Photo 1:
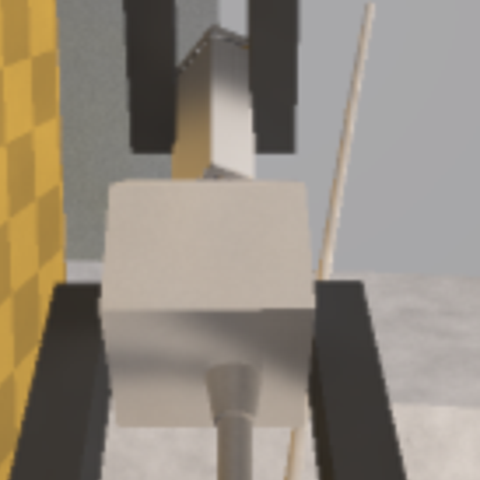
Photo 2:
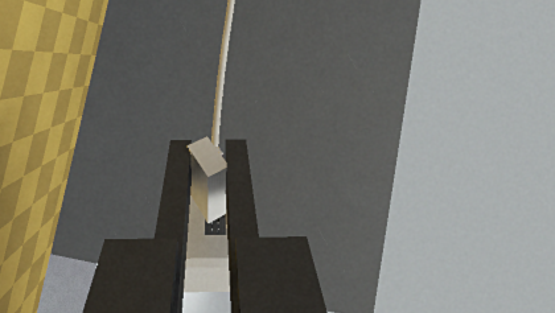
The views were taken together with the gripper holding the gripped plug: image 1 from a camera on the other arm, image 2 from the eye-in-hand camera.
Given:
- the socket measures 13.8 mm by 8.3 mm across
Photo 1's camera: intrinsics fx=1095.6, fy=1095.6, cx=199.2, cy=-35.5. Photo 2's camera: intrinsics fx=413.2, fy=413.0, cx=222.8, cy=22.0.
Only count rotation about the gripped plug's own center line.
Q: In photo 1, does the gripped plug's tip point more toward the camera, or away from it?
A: toward
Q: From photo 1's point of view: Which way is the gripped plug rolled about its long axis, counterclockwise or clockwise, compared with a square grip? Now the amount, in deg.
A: 30.5° clockwise
